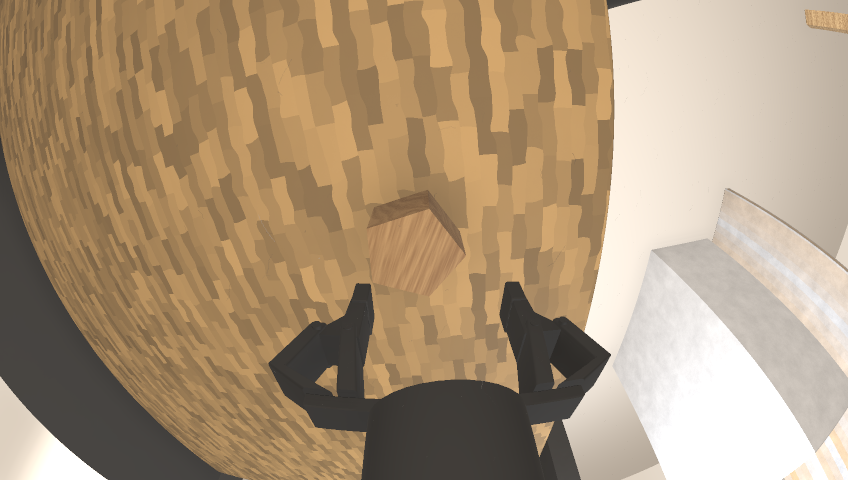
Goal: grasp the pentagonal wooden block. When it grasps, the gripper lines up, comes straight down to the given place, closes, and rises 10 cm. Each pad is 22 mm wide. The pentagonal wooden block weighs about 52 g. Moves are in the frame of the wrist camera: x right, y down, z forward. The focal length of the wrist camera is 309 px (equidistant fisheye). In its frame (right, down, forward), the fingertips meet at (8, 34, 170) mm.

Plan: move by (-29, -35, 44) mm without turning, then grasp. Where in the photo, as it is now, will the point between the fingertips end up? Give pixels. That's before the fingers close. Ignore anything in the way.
(392, 238)

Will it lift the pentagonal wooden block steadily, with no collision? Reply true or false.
false

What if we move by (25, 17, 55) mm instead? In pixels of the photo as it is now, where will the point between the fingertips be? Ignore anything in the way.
(468, 308)

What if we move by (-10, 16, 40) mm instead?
(421, 312)

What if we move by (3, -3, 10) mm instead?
(443, 292)

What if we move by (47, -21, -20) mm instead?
(532, 265)
